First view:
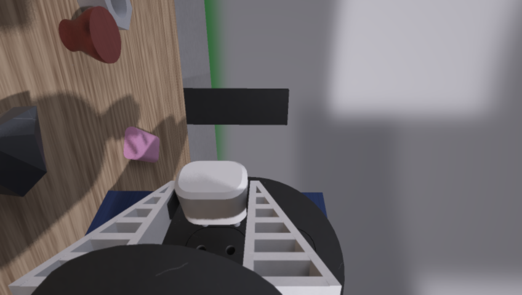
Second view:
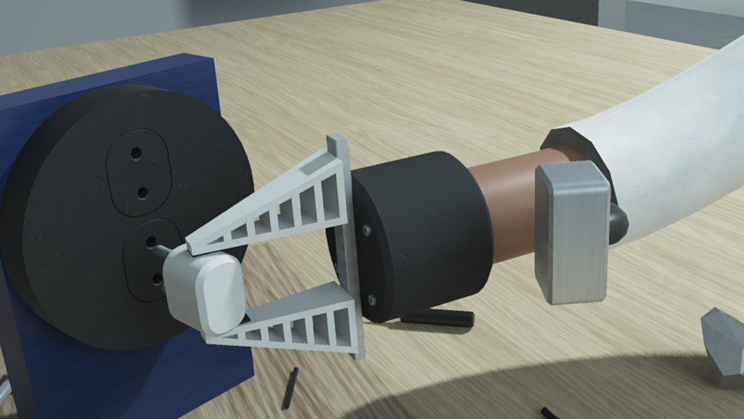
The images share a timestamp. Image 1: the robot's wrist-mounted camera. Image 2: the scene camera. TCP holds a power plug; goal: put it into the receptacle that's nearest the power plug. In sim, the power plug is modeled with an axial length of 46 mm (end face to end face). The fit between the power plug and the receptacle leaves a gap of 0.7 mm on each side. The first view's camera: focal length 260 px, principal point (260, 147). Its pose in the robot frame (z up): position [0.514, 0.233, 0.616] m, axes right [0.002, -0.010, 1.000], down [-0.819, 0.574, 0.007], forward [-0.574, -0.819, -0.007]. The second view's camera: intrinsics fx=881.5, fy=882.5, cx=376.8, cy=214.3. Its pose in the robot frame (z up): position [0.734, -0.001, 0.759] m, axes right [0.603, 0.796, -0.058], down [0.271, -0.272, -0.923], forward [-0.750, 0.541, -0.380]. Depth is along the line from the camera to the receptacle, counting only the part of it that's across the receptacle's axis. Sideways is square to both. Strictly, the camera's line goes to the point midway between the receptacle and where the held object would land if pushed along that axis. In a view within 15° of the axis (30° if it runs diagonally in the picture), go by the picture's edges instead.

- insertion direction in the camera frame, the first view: [0.00, 0.71, 0.70]
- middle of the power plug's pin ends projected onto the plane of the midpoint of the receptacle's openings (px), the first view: (224, 238)
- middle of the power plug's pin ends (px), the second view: (161, 268)
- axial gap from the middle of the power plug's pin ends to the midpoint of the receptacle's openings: 18.8 mm
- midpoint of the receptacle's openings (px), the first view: (215, 250)
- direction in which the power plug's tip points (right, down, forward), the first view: [0.00, 0.71, 0.70]
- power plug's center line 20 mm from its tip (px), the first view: (217, 205)
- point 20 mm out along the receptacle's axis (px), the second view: (179, 272)
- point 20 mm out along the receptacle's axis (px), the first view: (211, 235)
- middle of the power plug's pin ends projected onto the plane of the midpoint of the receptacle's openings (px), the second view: (138, 258)
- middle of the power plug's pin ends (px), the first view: (221, 223)

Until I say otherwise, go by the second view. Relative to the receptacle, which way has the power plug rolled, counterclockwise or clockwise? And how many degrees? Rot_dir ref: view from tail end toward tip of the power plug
0.6° counterclockwise

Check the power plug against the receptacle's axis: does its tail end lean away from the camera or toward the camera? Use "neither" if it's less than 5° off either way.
neither

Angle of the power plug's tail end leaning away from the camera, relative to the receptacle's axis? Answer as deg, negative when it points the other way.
0.0
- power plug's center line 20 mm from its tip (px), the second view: (187, 280)
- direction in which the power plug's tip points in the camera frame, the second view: [-0.73, -0.22, 0.65]
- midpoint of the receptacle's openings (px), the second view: (154, 260)

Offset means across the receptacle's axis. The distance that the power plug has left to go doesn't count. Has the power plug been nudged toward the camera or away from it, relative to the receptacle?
Toward it

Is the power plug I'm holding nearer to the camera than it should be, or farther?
It's nearer than it should be.

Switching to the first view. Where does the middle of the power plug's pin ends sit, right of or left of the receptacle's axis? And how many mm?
7.0 mm right
